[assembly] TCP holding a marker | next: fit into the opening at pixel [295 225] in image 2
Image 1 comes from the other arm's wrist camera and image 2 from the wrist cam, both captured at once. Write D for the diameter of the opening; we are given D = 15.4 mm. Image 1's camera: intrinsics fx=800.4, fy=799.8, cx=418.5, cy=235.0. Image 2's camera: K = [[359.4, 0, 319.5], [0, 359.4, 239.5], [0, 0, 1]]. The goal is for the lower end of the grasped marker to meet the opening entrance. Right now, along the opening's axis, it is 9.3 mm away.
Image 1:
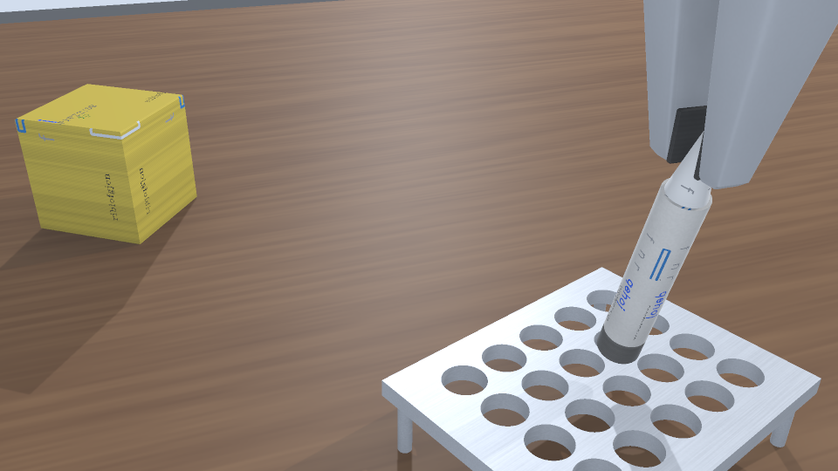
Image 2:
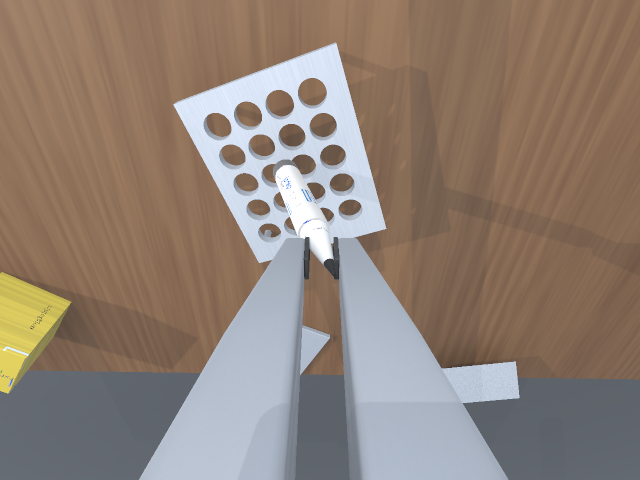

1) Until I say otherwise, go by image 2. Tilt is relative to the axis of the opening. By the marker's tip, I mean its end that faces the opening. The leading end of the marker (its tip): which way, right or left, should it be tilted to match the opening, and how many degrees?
Right, 15°

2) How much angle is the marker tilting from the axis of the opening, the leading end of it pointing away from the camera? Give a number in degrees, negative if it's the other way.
3

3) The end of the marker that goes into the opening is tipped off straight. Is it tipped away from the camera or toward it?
away

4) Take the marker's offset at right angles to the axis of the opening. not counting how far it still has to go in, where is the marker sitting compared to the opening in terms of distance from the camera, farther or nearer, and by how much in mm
nearer, 42 mm

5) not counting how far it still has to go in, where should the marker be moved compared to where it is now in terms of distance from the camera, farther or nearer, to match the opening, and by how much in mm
farther, 42 mm

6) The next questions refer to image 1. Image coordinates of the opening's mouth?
(505, 409)

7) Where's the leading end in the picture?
(617, 348)

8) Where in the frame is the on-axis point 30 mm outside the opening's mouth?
(511, 331)

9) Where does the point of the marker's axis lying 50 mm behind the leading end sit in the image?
(665, 239)

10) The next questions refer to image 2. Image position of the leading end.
(284, 170)

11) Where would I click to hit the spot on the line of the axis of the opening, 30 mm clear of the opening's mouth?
(292, 252)

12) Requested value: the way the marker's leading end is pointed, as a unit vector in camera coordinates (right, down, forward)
[-0.26, -0.54, 0.80]

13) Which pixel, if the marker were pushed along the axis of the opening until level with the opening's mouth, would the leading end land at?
(286, 164)

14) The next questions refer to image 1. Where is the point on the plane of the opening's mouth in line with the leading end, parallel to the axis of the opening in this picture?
(613, 371)

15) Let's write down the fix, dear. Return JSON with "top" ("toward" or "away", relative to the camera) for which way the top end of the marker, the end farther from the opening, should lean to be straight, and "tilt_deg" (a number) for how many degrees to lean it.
{"top": "away", "tilt_deg": 12}

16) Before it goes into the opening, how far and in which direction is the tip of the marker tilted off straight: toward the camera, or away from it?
12° away from the camera
